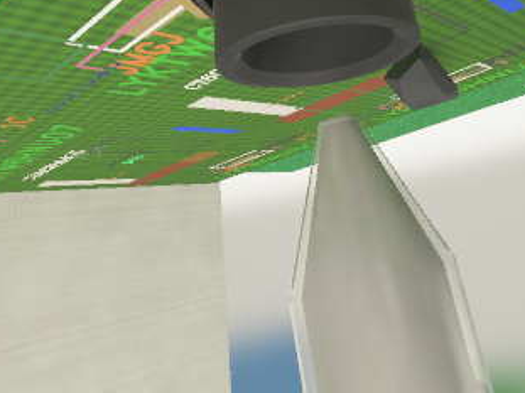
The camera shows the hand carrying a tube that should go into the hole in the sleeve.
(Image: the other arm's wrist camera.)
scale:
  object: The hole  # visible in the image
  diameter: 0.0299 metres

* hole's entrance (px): (320, 59)
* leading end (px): (337, 118)
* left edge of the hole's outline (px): (243, 71)
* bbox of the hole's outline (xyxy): [242, 28, 396, 82]
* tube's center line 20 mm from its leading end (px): (363, 236)
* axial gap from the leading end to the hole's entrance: 11.1 mm
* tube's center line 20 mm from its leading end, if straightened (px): (356, 239)
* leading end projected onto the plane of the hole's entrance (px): (328, 61)
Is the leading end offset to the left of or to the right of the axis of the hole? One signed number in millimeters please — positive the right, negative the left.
+1.5
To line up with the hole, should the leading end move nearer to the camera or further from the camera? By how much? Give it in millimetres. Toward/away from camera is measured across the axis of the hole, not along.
2.4 mm nearer
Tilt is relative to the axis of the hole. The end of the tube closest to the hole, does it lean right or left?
It leans left.
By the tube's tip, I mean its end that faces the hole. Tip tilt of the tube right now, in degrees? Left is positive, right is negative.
+4°
